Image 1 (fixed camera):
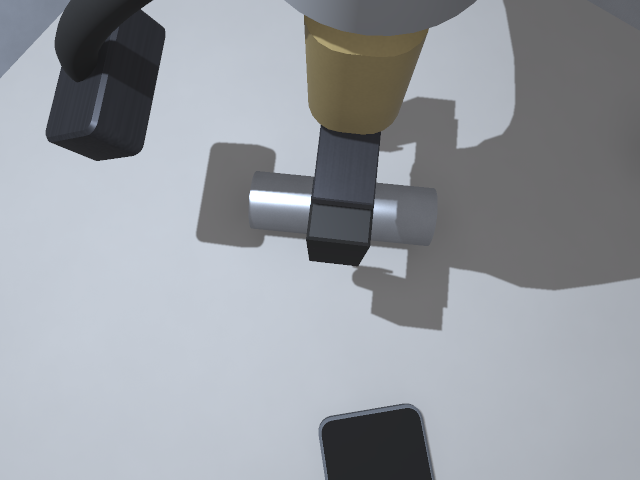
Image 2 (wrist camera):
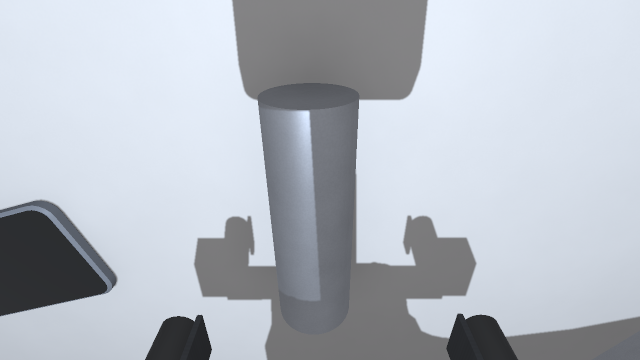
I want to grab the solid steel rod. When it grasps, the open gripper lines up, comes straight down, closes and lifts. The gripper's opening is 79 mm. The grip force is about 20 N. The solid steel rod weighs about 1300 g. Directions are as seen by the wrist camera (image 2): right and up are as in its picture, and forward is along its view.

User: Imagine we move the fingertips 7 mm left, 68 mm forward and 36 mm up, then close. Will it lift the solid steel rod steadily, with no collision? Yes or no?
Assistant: Yes

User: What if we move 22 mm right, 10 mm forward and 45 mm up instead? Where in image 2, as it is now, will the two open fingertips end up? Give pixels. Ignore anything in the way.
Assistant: [278, 192] and [500, 192]
